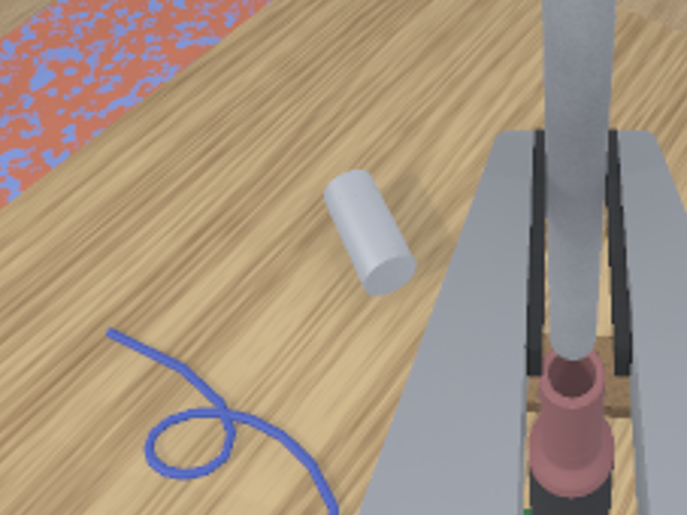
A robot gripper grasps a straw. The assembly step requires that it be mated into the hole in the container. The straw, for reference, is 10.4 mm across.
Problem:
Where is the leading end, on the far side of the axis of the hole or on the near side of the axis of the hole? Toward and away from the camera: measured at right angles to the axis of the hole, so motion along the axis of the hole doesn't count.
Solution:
Far side
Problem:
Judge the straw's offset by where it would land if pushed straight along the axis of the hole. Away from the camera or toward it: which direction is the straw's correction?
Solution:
Toward the camera.
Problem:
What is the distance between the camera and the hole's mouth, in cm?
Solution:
23.2 cm
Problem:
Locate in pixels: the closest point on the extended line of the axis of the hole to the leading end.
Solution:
[572, 343]
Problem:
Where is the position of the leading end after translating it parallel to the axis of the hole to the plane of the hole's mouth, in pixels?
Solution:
[572, 366]
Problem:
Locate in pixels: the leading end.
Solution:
[572, 336]
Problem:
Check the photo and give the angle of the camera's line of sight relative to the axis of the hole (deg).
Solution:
27
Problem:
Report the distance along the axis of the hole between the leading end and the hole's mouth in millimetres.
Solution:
13.2 mm
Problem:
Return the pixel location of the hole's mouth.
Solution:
[572, 373]
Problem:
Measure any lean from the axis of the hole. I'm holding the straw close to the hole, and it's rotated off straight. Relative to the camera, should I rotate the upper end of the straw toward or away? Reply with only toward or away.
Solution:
away
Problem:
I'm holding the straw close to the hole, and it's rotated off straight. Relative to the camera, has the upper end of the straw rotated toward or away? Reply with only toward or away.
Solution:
toward
